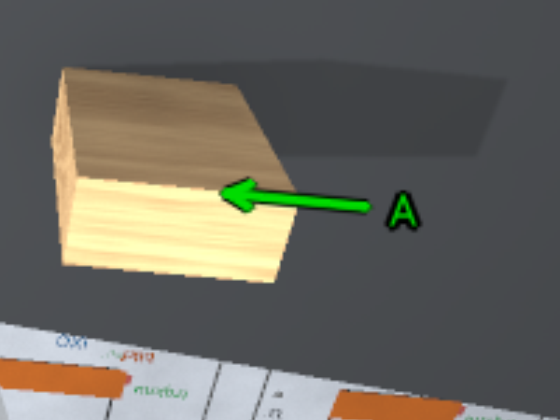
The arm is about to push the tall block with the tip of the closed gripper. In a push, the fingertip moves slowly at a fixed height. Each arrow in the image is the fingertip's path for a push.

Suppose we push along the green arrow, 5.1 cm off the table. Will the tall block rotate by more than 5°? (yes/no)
no
